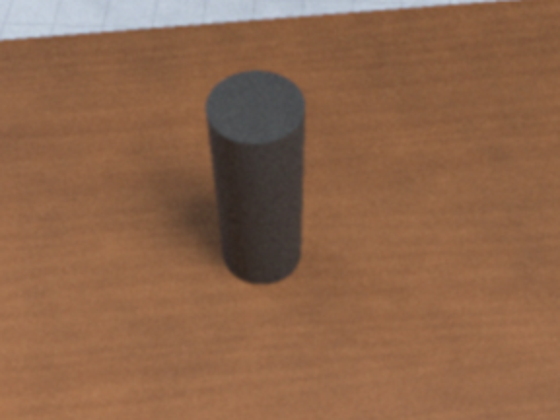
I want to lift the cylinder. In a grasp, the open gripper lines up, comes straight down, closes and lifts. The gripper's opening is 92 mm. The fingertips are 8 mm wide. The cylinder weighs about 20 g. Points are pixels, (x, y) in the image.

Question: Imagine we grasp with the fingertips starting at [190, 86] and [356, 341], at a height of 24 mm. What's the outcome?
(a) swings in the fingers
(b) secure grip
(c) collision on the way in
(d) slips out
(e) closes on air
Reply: b
